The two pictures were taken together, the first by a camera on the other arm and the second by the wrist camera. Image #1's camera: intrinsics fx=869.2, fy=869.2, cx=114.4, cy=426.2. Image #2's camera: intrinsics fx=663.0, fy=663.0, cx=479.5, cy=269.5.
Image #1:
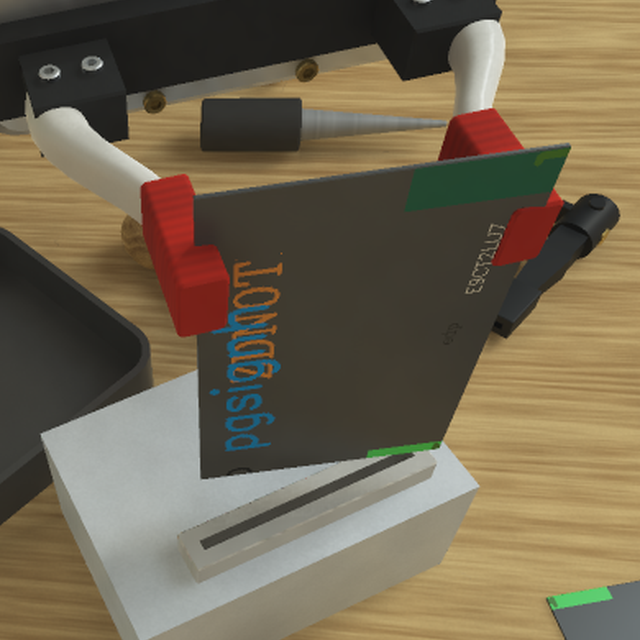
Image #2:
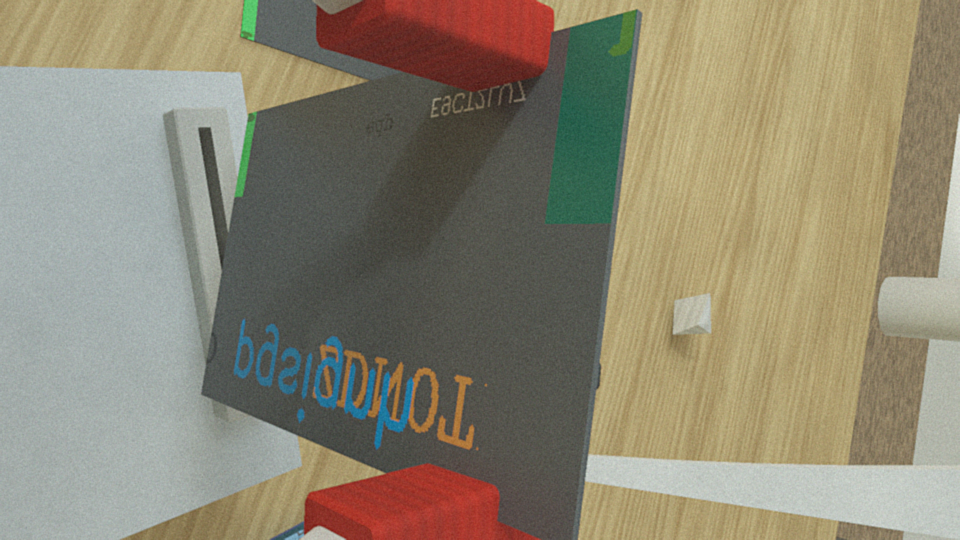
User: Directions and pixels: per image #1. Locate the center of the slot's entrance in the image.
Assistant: [309, 497]
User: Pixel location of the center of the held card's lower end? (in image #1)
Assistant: [318, 463]
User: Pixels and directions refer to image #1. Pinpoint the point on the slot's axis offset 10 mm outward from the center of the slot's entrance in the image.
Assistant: [313, 475]
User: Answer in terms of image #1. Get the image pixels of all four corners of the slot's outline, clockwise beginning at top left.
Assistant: [199, 540], [408, 447], [414, 455], [204, 550]
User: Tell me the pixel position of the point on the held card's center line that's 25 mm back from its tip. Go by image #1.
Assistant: [331, 402]
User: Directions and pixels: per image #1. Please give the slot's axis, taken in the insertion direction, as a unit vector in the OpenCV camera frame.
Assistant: [0.09, 0.57, 0.82]
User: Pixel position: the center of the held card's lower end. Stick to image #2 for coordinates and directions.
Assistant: [226, 252]
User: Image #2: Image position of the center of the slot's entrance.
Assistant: [227, 266]
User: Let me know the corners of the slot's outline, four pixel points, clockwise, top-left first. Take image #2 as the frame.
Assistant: [197, 127], [210, 126], [254, 395], [242, 399]
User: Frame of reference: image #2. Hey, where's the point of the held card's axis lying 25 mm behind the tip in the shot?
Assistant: [293, 255]
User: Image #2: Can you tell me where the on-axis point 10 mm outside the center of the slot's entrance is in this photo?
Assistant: [247, 266]
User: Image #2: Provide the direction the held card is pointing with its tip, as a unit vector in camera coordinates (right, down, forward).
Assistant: [-0.71, -0.04, 0.71]
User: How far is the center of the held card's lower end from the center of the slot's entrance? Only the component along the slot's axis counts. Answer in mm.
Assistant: 8.5 mm
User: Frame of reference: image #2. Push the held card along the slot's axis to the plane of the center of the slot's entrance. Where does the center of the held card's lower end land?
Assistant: [210, 252]
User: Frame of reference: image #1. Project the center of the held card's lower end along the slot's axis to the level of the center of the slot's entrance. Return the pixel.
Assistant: [315, 482]
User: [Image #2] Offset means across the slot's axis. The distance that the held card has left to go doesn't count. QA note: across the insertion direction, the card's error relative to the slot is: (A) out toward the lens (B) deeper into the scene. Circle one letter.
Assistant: A
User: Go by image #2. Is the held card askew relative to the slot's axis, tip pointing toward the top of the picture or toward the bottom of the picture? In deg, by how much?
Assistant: Up, 1°
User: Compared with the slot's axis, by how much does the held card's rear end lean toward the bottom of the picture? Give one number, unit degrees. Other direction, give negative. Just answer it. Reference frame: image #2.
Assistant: 1
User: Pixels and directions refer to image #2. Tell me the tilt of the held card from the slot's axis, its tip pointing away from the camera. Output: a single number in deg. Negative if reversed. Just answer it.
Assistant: -3
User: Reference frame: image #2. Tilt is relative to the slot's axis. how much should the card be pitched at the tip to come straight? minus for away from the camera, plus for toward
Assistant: -3°
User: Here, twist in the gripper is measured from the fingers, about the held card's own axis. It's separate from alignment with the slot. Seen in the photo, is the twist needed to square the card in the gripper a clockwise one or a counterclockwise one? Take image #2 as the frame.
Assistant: It's a counterclockwise twist.
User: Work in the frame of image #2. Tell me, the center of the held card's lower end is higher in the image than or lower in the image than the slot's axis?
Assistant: Higher
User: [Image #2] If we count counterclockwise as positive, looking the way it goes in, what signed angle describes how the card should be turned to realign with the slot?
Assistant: 19°
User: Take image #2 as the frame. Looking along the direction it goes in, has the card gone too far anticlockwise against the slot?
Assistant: No
